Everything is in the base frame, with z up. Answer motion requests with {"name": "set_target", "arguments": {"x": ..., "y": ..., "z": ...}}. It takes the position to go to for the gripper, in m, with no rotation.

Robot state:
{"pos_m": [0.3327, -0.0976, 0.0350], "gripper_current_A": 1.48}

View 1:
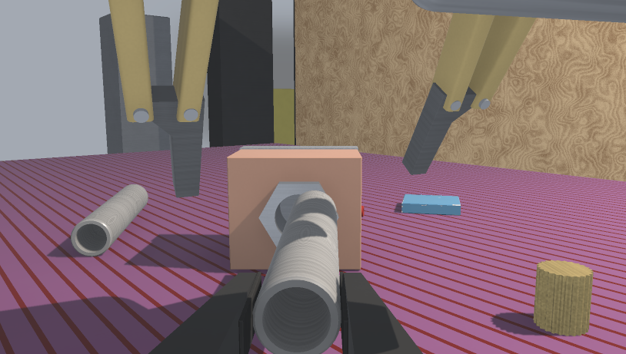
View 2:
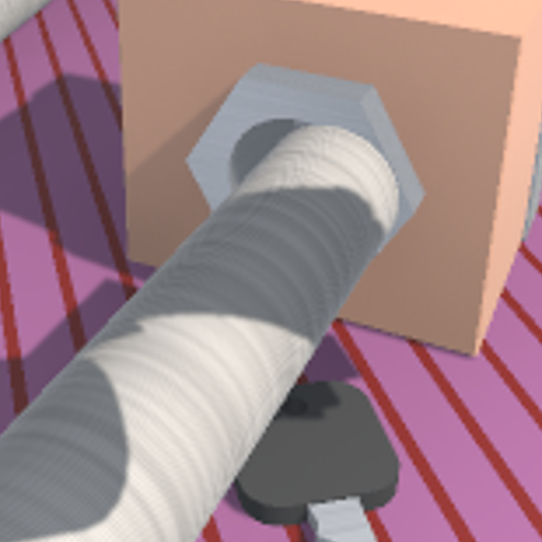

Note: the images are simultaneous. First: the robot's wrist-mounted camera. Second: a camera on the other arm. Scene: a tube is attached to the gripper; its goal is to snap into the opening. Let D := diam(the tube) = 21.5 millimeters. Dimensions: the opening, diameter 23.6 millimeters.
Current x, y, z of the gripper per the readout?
[0.3327, -0.0976, 0.0350]
